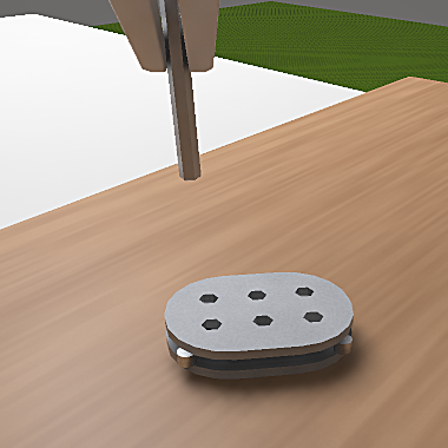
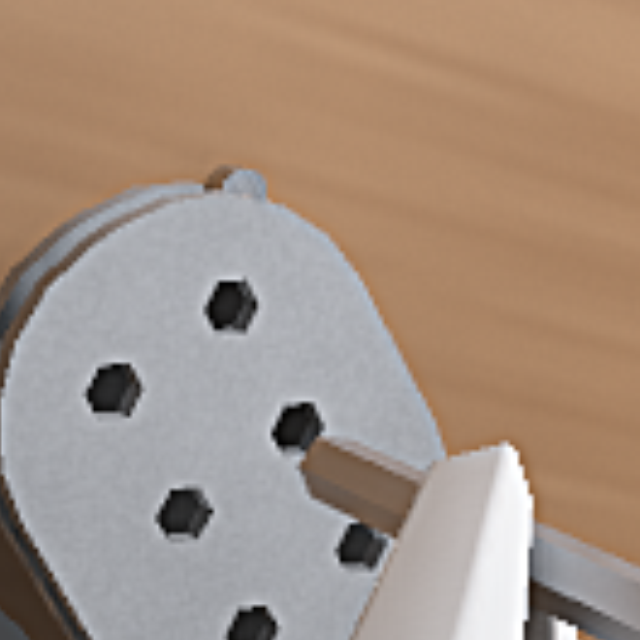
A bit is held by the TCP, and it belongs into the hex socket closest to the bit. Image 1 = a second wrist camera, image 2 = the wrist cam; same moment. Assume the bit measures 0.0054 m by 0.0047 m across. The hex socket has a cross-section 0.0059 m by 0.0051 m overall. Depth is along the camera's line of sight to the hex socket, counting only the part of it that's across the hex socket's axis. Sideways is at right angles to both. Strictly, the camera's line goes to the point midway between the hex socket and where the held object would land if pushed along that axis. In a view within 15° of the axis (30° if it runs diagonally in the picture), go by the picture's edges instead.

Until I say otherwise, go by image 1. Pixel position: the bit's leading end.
(190, 177)
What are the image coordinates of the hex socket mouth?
(211, 324)
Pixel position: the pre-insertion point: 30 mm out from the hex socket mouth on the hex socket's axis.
(207, 228)
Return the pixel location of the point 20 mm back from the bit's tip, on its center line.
(182, 96)
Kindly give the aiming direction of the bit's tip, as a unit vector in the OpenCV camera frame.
[0.04, 0.85, 0.53]
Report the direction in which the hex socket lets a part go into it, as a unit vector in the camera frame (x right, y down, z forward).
[0.00, 0.87, 0.50]
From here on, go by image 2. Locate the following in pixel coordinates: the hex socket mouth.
(114, 391)
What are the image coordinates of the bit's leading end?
(327, 466)
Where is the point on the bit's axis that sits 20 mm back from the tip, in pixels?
(447, 523)
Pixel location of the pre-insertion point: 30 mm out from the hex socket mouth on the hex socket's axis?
(262, 463)
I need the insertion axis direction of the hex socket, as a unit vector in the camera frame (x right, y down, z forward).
[-0.56, -0.10, 0.83]
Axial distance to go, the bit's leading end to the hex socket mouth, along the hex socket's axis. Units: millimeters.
44.0 mm
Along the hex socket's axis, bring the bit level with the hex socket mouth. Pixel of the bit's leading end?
(98, 359)
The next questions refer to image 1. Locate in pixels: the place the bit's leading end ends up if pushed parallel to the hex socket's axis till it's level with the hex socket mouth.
(199, 325)
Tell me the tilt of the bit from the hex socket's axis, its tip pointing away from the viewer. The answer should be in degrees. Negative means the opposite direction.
2
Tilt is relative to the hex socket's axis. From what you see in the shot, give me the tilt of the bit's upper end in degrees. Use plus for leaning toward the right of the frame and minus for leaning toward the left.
-2°
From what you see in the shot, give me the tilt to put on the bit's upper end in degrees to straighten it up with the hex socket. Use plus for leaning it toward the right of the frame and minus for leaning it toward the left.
2°
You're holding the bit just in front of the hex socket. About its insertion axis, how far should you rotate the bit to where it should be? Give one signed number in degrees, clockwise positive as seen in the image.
-8°
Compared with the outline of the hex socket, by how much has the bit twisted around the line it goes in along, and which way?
Clockwise, 8°.
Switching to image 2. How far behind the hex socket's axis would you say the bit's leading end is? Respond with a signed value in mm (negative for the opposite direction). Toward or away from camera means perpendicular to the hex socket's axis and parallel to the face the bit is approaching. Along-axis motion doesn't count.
-2.9
